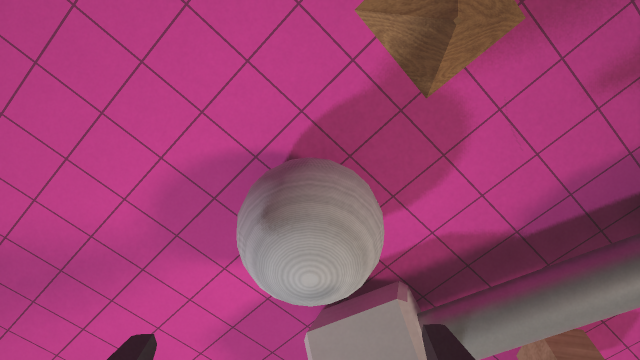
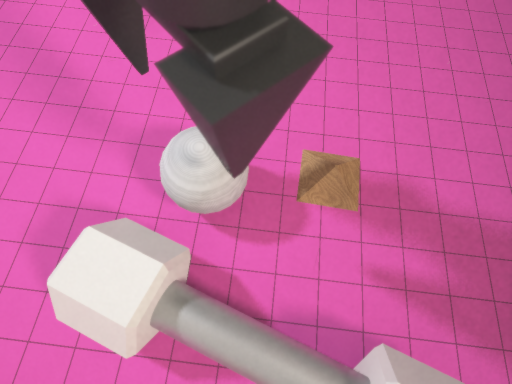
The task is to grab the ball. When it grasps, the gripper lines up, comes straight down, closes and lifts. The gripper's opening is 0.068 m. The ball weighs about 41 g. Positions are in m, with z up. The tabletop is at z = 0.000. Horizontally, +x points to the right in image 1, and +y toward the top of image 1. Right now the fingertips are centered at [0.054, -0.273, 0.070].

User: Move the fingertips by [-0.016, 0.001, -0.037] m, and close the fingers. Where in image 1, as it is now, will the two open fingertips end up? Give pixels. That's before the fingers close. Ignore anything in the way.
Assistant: [143, 248] and [348, 240]

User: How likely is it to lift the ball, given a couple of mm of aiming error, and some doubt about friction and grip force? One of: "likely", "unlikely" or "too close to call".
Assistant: unlikely

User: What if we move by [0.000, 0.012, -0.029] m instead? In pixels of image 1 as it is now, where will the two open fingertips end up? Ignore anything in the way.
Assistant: [180, 233] and [405, 225]

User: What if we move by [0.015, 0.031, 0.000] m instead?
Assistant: [195, 239] and [504, 228]

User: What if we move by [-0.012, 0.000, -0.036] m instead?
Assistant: [155, 251] and [359, 244]
